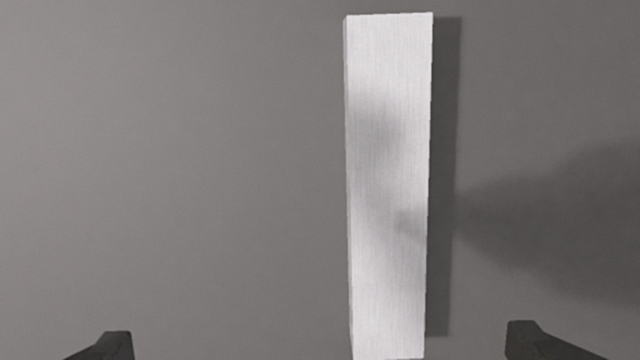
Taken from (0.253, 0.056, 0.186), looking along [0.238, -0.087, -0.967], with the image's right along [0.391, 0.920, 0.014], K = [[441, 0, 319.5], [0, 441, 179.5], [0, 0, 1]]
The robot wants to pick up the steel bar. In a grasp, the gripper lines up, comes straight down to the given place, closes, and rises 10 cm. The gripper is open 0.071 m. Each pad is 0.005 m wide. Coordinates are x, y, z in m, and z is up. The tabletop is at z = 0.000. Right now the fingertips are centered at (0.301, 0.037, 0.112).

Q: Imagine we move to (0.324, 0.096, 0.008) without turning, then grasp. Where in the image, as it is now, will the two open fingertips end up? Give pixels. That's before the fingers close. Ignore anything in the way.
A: (383, 188) and (552, 184)

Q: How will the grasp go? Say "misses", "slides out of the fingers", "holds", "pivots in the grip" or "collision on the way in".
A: collision on the way in

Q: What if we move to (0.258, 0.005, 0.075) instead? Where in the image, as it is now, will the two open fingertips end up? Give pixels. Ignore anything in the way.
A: (0, 167) and (278, 160)

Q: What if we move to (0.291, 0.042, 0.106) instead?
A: (143, 280) and (500, 271)
